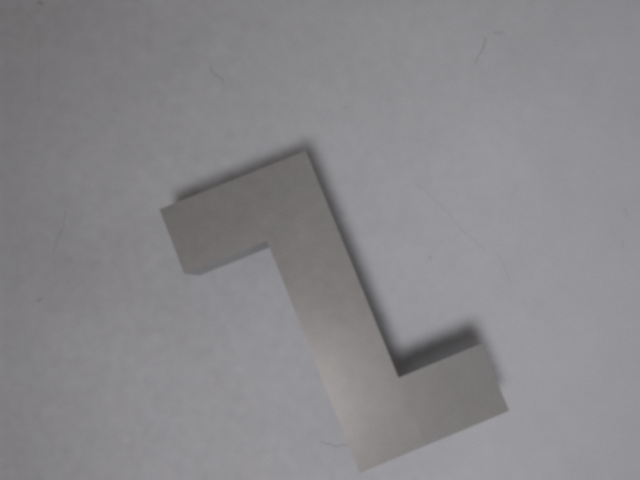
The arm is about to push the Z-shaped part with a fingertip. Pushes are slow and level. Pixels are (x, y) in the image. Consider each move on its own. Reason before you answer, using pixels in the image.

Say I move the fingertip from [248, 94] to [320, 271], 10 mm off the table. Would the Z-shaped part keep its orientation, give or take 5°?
Center of mass: [331, 307]
Looking along the push, its line passes 1 mm left of the center of mass.
That leaves almost no lever to turn it.
Answer: Yes.

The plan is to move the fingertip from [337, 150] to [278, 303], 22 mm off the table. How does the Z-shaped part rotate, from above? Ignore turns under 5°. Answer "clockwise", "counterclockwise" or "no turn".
Center of mass: [331, 307]
Looking along the push, its line passes 22 mm right of the center of mass.
Pushing on the right turns it counterclockwise.
Answer: counterclockwise

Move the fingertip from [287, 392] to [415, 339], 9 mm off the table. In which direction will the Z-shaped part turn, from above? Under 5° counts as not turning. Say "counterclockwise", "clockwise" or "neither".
Center of mass: [331, 307]
Looking along the push, its line passes 28 mm right of the center of mass.
Pushing on the right turns it counterclockwise.
Answer: counterclockwise

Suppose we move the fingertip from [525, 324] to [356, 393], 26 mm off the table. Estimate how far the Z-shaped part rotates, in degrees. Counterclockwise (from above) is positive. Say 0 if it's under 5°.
Center of mass: [331, 307]
Looking along the push, its line passes 37 mm left of the center of mass.
Pushing on the left turns it clockwise.
Answer: -33

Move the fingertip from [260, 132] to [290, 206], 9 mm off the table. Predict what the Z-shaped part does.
Center of mass: [331, 307]
The line of the push goes through the center of mass.
That leaves almost no lever to turn it.
Answer: It slides along with almost no turn.

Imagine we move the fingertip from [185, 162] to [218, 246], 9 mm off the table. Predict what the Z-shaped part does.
Center of mass: [331, 307]
Looking along the push, its line passes 37 mm right of the center of mass.
Pushing on the right turns it counterclockwise.
Answer: It slides, and turns counterclockwise by about 10° (seen from above).
